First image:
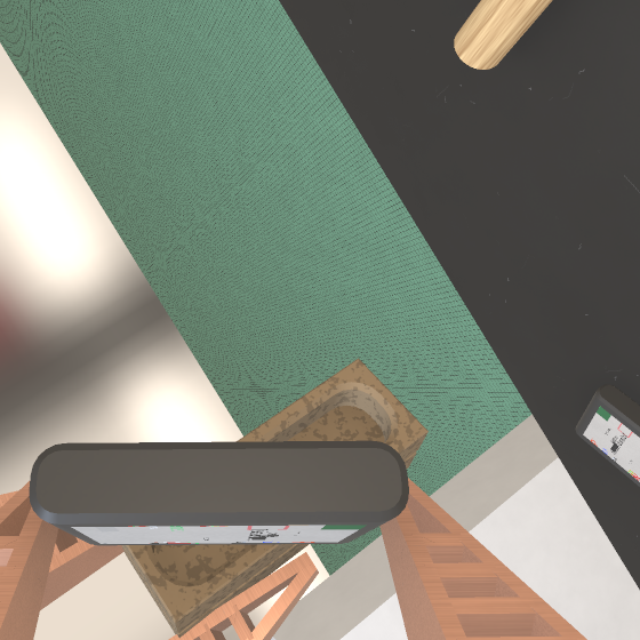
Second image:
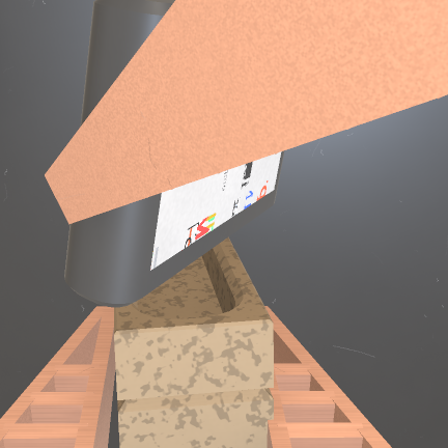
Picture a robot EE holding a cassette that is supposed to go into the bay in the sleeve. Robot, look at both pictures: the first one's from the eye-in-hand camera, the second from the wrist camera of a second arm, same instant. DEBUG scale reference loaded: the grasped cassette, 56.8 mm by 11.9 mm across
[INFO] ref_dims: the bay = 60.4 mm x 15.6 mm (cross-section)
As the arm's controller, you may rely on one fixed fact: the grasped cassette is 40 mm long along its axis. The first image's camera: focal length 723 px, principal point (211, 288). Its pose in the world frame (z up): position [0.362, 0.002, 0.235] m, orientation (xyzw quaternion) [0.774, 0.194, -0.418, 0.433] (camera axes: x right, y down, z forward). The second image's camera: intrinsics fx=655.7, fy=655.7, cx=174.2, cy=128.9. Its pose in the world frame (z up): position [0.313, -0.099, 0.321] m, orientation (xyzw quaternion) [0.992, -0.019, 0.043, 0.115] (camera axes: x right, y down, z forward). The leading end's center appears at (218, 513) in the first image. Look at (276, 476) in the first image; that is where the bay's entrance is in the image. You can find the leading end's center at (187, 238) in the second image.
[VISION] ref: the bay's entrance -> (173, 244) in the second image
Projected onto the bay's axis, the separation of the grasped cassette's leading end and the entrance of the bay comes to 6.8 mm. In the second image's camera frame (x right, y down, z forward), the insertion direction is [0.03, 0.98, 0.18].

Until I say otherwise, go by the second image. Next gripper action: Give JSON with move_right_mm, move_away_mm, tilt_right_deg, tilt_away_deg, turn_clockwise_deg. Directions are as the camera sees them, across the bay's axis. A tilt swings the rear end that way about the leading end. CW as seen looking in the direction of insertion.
{"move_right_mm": -2.6, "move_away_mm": 15.9, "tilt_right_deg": -10, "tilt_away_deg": 5, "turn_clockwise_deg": -35}
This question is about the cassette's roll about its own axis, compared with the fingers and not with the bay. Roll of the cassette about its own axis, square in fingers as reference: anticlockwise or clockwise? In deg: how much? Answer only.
0°
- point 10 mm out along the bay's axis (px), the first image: (279, 458)
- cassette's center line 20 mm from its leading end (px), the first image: (218, 499)
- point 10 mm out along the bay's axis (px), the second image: (171, 195)
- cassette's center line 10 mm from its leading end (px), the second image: (195, 183)
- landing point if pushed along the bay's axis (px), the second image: (188, 276)
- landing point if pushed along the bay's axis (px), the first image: (219, 524)
